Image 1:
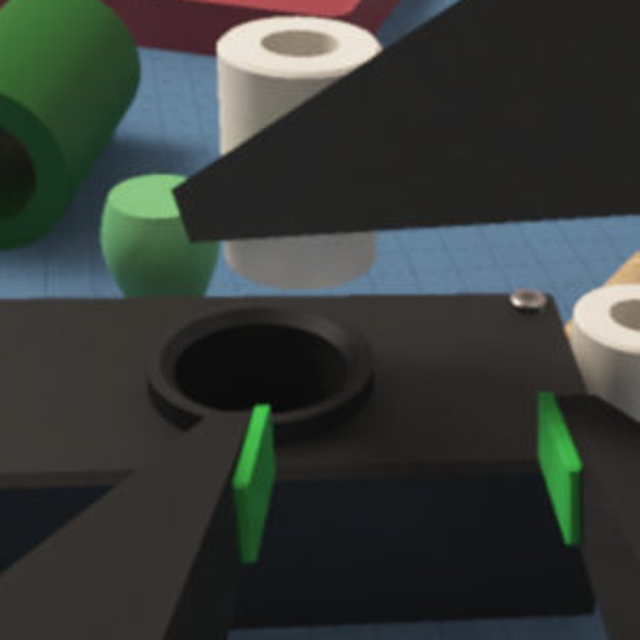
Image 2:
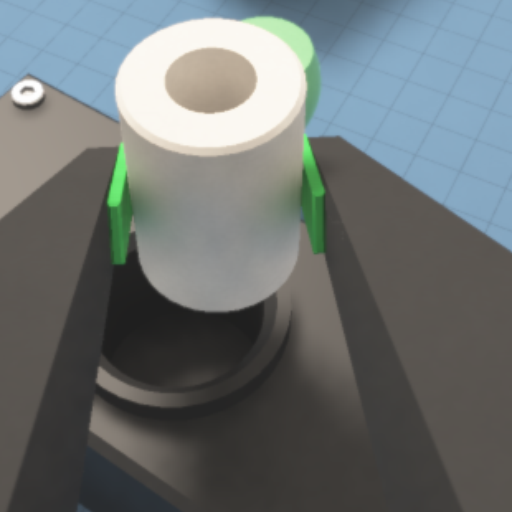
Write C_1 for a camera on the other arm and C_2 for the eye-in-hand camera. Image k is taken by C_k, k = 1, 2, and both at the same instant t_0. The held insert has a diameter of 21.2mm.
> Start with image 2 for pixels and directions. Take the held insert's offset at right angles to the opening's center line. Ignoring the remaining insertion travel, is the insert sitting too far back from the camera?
No.
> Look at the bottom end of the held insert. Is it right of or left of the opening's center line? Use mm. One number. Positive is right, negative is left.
+6.3
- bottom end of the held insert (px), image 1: (301, 252)
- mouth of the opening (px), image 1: (261, 357)
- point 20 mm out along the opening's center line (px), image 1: (258, 235)
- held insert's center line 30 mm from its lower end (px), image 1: (300, 47)
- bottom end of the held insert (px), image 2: (218, 242)
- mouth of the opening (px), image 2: (176, 301)
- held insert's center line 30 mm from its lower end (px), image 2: (210, 83)
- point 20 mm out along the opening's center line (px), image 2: (167, 216)
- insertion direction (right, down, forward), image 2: [0.01, 0.68, 0.73]
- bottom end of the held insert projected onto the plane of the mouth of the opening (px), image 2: (221, 308)
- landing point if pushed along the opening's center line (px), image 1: (301, 347)
